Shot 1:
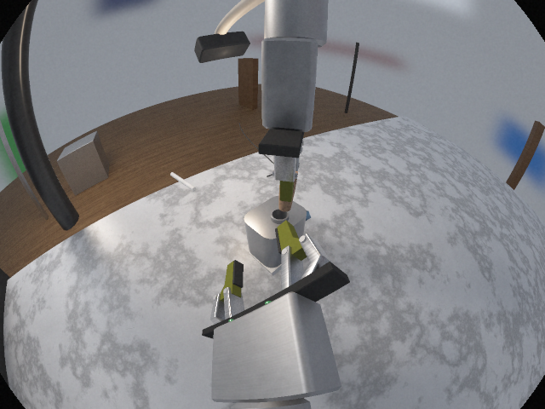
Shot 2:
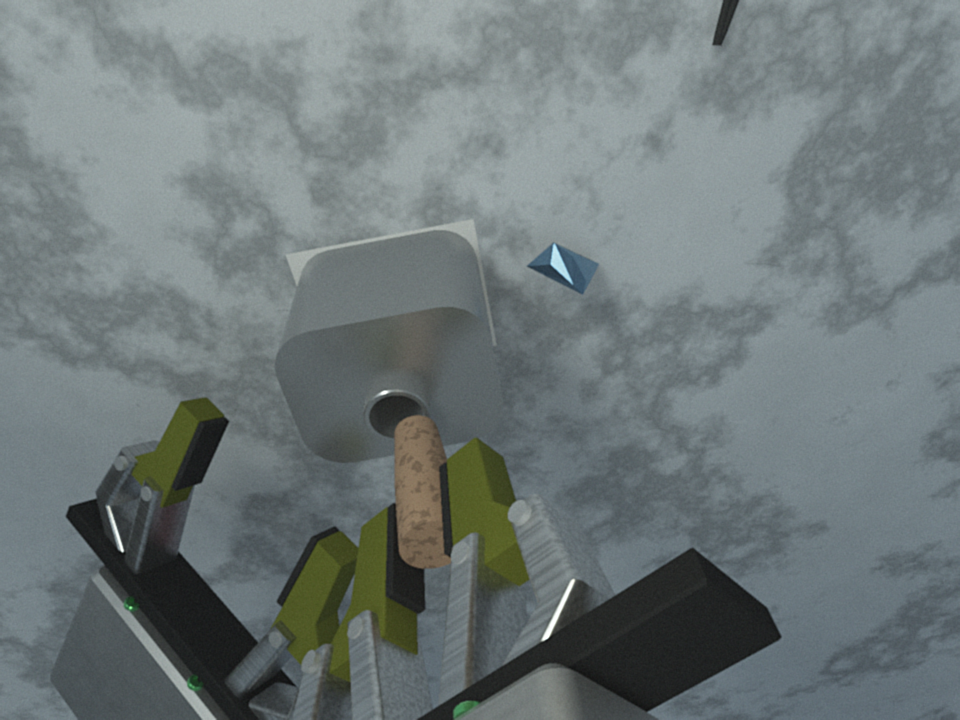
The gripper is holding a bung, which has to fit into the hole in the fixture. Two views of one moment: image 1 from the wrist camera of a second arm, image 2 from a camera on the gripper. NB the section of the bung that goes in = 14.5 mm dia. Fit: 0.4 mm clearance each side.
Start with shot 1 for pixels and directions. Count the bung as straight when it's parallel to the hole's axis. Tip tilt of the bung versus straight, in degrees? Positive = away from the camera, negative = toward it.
-3°

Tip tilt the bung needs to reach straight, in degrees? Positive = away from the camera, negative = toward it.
+3°

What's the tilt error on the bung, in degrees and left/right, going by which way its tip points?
4° left

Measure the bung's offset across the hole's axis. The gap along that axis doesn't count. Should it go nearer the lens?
Yes

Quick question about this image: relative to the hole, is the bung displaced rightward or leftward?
It's displaced rightward.

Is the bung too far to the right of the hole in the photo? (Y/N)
Y

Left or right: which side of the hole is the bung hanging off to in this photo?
right
